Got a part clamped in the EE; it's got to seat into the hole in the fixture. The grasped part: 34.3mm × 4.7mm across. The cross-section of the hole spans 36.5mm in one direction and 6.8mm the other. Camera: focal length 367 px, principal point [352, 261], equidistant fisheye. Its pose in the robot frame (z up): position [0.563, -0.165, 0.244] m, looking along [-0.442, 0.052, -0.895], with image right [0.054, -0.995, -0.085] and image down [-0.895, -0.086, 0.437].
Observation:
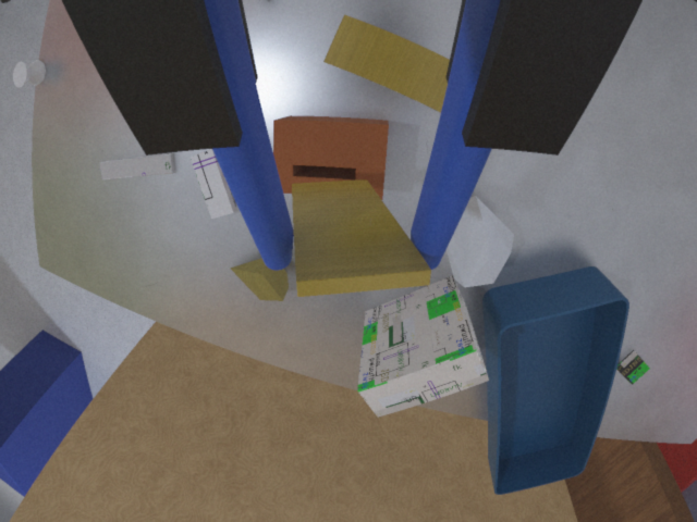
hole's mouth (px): [323, 172]
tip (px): [329, 186]
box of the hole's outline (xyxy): [292, 165, 355, 180]
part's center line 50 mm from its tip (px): [345, 229]
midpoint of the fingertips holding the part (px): [352, 246]
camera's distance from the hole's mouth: 21.2 cm
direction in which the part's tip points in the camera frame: [-0.16, -0.47, 0.87]
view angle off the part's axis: 18°
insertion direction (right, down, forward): [0.08, -0.44, 0.90]
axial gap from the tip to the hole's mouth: 42.9 mm
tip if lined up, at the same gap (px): [309, 192]
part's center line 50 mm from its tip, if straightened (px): [308, 223]
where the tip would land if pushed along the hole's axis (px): [340, 167]

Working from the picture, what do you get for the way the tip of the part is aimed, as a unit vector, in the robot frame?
[0.03, 0.25, -0.97]

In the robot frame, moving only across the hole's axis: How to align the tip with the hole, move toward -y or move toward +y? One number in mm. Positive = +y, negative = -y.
9.5

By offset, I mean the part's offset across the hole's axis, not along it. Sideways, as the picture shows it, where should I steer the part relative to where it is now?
Further left

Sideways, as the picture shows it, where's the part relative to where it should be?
Too far right

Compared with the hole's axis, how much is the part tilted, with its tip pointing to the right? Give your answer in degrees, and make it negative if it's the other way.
-14

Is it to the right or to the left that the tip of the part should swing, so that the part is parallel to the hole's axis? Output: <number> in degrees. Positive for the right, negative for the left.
14

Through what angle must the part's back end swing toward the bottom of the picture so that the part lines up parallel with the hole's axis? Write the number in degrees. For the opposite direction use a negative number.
-2

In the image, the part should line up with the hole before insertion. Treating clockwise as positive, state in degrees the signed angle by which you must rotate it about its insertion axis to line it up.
+3°

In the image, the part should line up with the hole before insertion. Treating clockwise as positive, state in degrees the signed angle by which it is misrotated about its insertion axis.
-3°

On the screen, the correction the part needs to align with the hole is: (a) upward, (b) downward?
(b) downward

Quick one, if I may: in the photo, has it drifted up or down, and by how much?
Up, 2.9 mm

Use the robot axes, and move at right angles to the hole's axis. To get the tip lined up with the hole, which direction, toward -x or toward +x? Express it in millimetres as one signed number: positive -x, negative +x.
3.4
